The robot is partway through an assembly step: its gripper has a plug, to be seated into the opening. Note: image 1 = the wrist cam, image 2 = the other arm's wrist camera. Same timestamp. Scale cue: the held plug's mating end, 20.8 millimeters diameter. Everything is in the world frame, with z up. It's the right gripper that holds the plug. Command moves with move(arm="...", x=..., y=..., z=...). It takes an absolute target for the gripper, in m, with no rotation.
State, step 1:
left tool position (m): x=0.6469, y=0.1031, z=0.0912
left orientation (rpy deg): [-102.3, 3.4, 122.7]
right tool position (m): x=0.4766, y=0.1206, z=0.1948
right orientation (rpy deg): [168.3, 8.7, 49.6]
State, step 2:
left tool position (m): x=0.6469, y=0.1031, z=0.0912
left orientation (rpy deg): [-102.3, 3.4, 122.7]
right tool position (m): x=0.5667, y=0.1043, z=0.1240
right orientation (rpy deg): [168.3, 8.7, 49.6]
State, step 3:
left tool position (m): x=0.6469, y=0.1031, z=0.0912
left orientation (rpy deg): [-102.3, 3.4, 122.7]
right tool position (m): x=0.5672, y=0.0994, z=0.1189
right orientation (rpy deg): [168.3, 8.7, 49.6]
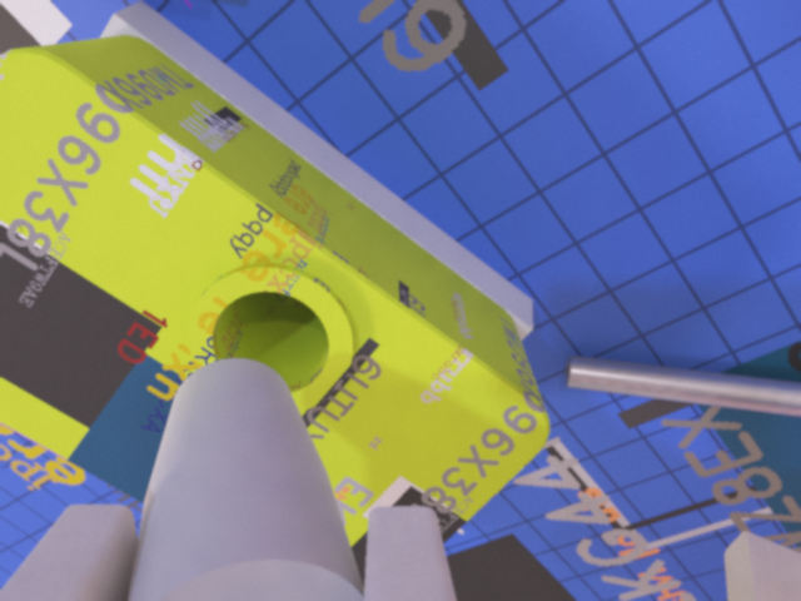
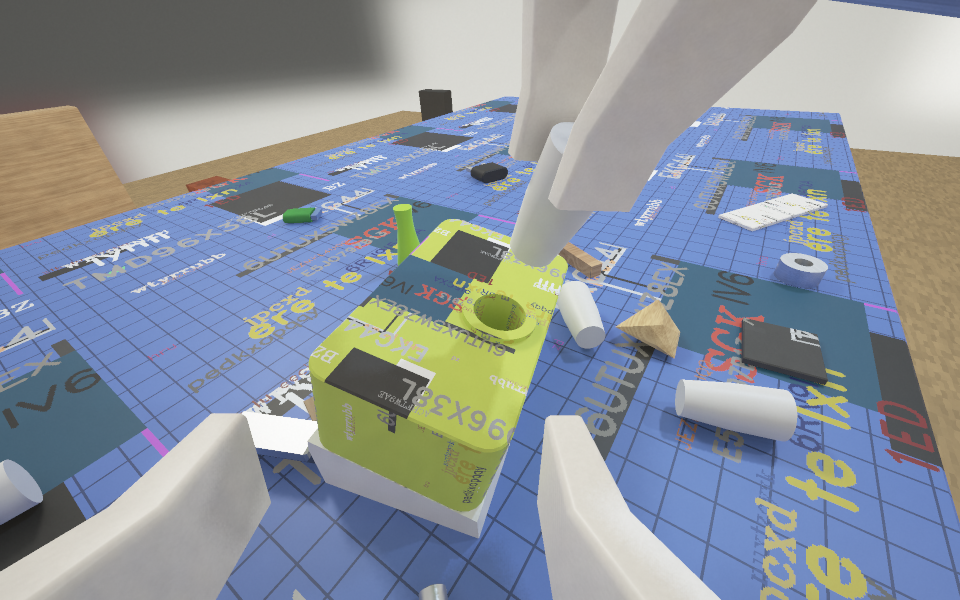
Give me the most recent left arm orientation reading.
[-102.3, 3.4, 122.7]
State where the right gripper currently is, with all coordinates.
x=0.5672, y=0.0994, z=0.1189
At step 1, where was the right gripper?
x=0.4766, y=0.1206, z=0.1948
